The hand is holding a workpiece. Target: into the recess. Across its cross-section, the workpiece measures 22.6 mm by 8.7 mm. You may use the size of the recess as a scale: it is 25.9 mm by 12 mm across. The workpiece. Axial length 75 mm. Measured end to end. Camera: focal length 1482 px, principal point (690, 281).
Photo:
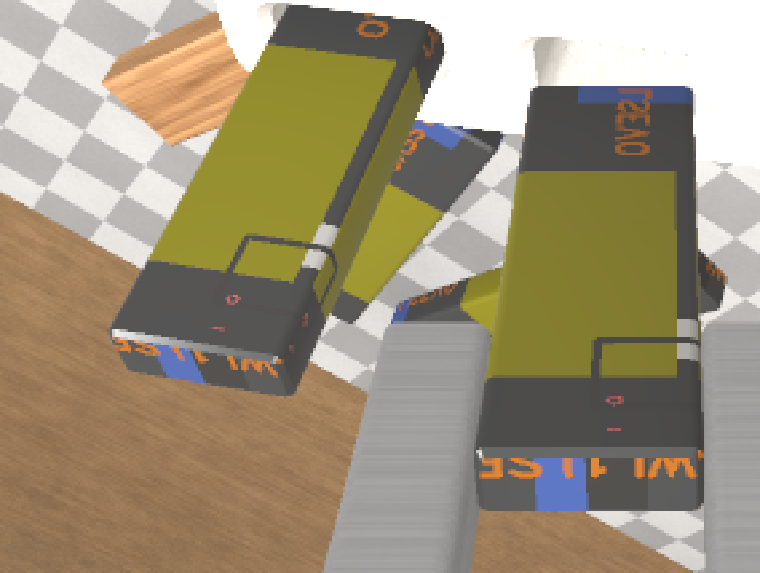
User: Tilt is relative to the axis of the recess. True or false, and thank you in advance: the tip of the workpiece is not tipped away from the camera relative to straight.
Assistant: False
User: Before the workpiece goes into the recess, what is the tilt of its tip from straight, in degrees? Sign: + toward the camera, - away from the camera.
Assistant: -19°
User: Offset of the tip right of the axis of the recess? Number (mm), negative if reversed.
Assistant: 0.1
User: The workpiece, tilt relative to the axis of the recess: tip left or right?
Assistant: Left
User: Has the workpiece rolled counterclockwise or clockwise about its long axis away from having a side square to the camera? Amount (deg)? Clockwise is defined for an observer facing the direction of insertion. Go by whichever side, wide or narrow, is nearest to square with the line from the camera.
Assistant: Counterclockwise, 4°
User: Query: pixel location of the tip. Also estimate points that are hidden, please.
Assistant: (612, 111)
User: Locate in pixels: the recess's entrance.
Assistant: (620, 85)
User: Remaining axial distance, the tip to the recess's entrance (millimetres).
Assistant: 4.8 mm
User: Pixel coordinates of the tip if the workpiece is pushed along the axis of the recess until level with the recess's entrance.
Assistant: (620, 87)
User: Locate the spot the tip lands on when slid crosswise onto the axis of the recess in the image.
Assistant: (612, 109)
